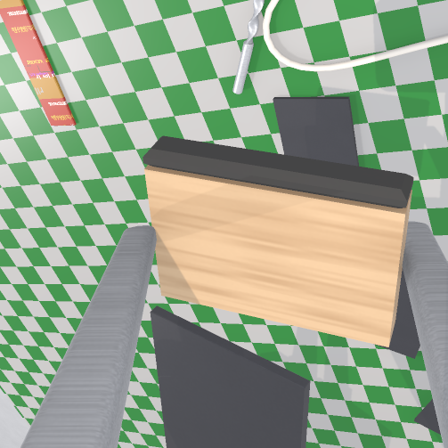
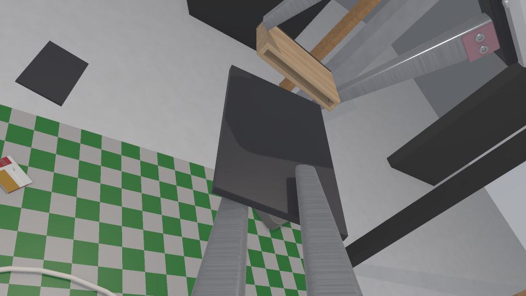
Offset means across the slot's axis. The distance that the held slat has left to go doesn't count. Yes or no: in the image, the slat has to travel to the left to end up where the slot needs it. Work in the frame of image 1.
No

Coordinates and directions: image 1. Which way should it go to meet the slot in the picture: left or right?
Right

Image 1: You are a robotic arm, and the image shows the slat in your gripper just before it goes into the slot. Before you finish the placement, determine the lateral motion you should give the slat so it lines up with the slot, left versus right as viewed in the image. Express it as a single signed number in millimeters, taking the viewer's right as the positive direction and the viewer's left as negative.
+12.7 mm

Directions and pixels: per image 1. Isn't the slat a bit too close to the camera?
No

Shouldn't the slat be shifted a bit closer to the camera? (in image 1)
Yes

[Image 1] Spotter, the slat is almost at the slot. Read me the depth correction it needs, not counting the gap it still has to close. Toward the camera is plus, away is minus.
+9.4 mm
